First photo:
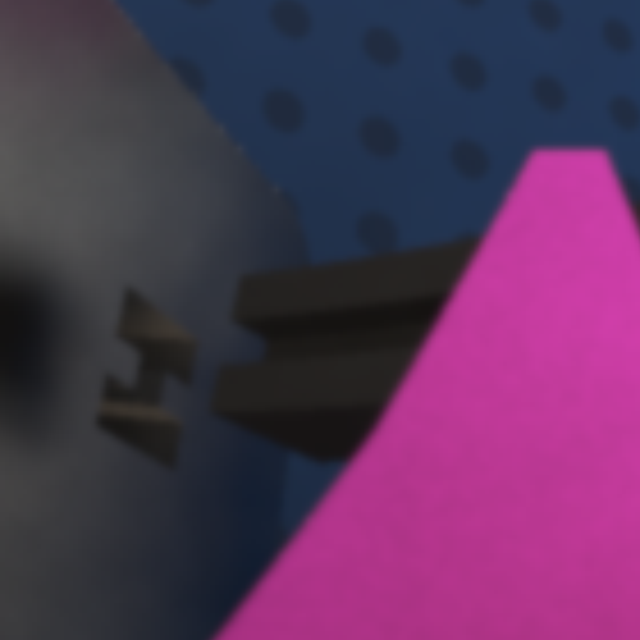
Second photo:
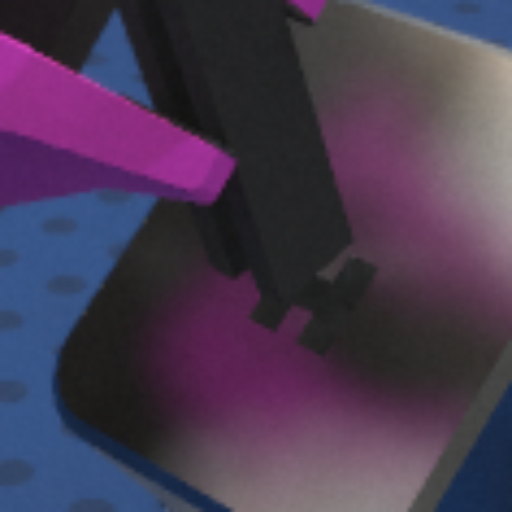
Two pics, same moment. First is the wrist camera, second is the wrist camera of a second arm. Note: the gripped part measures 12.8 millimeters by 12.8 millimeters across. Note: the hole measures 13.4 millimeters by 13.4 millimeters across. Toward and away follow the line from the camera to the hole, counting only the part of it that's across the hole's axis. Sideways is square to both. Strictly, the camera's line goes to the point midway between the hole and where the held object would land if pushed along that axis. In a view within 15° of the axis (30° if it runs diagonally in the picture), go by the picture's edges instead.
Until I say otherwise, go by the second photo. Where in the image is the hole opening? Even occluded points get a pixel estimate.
[312, 293]
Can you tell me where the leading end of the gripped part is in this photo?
[282, 254]
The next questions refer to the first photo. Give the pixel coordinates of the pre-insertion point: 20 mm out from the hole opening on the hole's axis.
[360, 395]
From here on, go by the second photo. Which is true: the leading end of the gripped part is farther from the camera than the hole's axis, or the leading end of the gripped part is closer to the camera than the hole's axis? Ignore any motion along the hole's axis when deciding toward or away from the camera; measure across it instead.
Closer
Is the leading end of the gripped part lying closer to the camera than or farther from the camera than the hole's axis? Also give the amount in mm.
Closer, 2 mm
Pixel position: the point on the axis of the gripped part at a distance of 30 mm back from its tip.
[219, 65]
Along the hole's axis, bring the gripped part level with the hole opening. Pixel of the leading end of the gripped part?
[323, 298]
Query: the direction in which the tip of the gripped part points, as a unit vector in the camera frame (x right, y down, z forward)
[0.26, 0.76, 0.60]
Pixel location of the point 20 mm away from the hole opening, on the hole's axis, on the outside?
[243, 219]
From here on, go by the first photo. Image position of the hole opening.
[150, 381]
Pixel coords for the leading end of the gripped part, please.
[278, 371]
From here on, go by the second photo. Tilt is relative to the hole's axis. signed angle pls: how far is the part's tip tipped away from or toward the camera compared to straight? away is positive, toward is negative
-7°
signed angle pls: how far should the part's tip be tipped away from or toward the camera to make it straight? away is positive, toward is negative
+7°
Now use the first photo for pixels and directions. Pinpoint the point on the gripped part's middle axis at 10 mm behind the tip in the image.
[367, 363]
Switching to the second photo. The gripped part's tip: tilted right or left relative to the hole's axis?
Left
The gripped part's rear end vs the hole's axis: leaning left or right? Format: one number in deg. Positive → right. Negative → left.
19
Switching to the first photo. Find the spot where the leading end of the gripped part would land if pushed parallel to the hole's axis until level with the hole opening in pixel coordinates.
[154, 361]
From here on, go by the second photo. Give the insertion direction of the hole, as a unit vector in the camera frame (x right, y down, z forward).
[0.45, 0.51, 0.73]
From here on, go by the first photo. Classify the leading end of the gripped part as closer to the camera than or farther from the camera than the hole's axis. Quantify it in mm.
Farther, 1 mm
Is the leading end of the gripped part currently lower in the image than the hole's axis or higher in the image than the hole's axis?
Higher
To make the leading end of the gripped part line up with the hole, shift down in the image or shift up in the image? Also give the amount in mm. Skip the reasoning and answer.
Down, 2 mm
